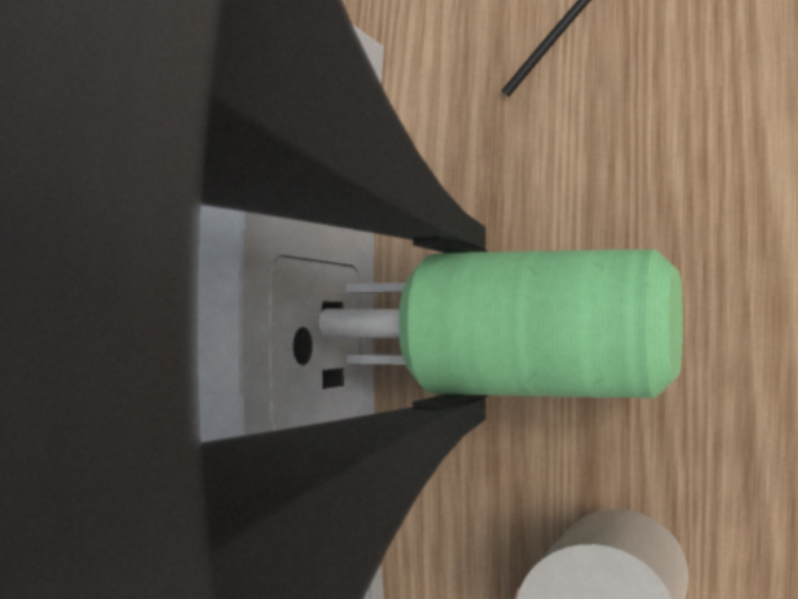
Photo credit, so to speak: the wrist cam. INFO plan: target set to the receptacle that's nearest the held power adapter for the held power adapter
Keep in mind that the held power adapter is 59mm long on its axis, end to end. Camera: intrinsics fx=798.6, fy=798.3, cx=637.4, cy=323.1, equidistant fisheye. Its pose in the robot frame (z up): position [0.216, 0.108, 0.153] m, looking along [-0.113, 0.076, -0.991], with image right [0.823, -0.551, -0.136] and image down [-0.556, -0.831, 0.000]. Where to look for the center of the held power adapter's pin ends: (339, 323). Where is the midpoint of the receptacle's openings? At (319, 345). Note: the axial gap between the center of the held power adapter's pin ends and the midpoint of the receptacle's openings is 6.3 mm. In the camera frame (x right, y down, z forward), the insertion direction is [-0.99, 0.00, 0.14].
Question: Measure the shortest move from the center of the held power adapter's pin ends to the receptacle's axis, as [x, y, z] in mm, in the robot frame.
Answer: [-2.2, -3.3, -3.4]
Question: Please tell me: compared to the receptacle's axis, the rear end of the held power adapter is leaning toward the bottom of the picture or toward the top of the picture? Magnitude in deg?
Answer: 0°
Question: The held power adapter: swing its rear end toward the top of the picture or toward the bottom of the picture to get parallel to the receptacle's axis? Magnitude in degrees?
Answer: 0°
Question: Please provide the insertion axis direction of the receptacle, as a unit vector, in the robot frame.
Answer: [-0.83, 0.56, 0.00]
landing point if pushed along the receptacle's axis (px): (309, 323)
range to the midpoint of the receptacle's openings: 15.0 cm
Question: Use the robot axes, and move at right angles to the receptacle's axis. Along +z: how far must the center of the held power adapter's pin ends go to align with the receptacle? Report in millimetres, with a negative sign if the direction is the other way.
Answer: -3
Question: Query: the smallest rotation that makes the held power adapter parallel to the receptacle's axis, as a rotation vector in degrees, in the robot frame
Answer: [0, 0, 0]
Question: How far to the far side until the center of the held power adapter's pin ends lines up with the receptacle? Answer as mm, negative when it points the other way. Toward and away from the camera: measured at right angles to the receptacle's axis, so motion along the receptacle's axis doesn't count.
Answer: 3
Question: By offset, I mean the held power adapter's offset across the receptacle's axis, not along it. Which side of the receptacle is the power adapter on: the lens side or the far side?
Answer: the lens side
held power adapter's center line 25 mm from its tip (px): (470, 323)
